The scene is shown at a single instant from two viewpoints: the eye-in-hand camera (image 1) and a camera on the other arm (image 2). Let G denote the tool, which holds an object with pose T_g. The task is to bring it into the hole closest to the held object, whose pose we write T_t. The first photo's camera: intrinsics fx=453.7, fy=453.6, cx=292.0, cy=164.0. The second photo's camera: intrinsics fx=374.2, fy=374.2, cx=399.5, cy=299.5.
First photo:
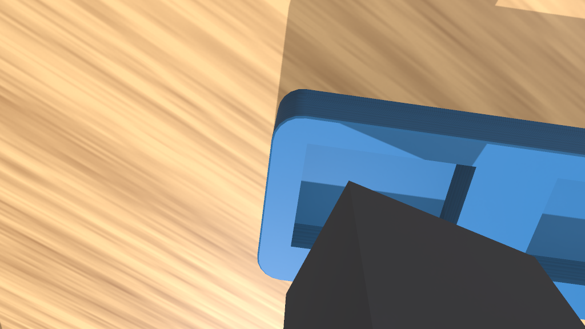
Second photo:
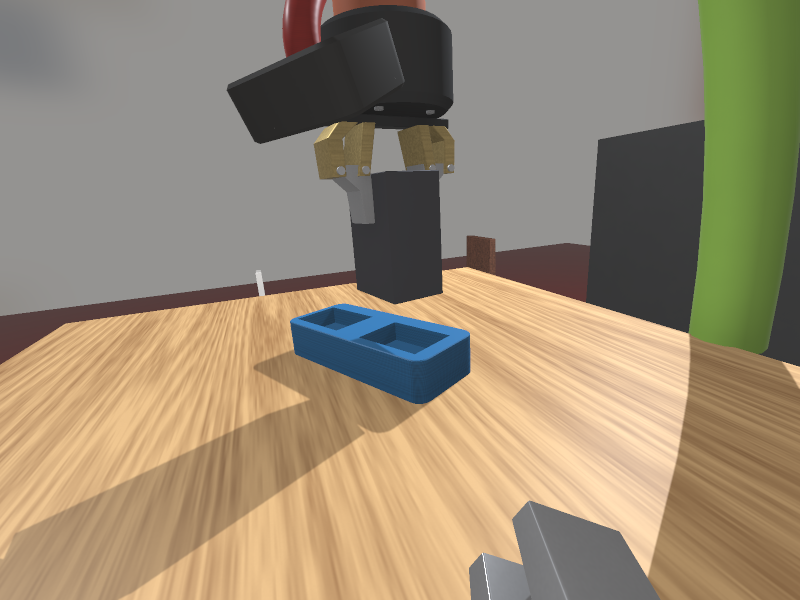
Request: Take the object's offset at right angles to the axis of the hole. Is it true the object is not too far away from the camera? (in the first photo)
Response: No
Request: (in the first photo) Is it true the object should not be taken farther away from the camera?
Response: Yes
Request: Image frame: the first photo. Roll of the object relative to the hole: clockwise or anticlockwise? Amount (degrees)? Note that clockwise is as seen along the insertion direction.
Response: clockwise, 15.8°
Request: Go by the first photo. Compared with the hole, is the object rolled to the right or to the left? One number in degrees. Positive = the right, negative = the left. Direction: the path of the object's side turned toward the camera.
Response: +15.8
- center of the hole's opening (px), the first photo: (378, 208)
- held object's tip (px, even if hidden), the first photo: (405, 274)
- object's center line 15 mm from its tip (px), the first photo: (418, 318)
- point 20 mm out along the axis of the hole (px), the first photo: (388, 245)
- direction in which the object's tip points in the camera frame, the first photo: [0.04, -0.43, 0.90]
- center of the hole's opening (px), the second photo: (403, 336)
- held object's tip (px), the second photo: (398, 291)
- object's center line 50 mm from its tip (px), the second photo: (393, 216)
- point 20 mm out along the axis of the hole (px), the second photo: (402, 308)
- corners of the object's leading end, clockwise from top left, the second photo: (358, 290), (400, 281), (441, 293), (394, 304)
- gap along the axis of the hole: 32 mm
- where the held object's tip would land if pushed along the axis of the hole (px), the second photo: (400, 335)
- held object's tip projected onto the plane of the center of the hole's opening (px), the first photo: (386, 210)
